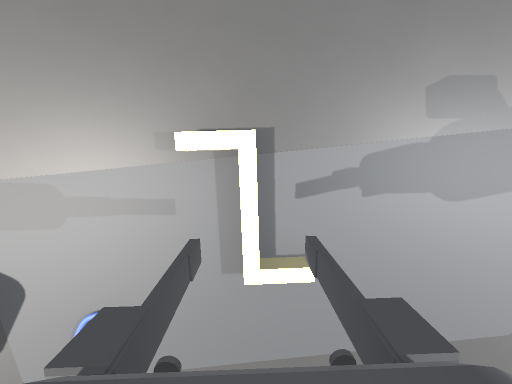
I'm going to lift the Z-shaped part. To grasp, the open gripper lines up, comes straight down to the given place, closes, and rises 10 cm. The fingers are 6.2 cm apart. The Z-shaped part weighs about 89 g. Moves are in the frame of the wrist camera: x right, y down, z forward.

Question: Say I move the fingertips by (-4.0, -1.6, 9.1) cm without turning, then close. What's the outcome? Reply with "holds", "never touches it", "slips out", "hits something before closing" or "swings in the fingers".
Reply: hits something before closing
